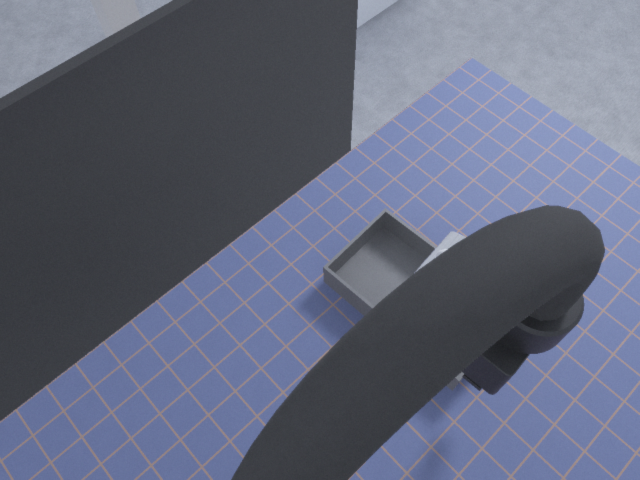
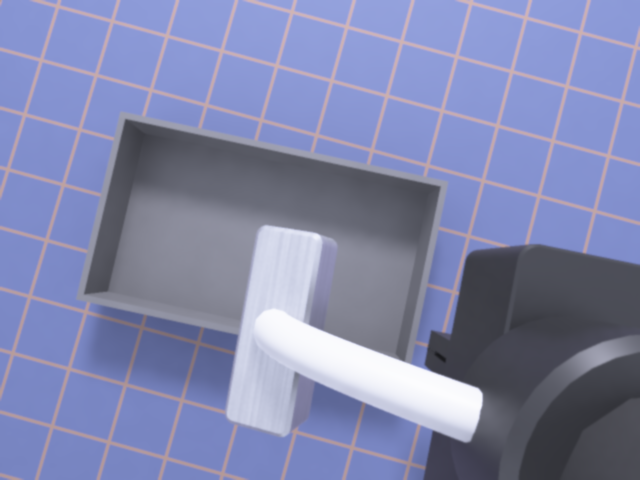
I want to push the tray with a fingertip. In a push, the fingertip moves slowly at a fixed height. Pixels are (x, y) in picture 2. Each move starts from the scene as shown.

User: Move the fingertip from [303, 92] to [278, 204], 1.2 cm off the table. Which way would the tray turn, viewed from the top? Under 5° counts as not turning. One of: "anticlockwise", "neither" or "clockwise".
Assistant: neither

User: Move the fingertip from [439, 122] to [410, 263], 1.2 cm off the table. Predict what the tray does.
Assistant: It slides, and turns clockwise by about 20° (seen from above).

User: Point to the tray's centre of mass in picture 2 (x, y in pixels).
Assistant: [267, 242]

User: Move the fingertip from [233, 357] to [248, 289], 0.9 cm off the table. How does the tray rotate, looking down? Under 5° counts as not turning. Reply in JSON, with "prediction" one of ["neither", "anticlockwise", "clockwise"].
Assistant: {"prediction": "neither"}

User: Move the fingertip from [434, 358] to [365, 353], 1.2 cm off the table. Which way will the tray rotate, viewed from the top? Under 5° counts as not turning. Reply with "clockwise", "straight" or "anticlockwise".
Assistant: clockwise

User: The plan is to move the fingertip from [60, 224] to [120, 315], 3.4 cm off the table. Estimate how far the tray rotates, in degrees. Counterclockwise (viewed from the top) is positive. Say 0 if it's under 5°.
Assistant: 17

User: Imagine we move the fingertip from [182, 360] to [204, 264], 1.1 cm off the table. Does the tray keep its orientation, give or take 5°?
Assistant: No.

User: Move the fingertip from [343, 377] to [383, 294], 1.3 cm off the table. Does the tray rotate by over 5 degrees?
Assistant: Yes

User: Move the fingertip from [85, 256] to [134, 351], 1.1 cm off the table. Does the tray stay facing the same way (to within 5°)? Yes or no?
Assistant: No

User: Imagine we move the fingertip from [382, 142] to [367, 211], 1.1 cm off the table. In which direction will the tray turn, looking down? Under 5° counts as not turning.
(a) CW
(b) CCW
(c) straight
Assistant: a
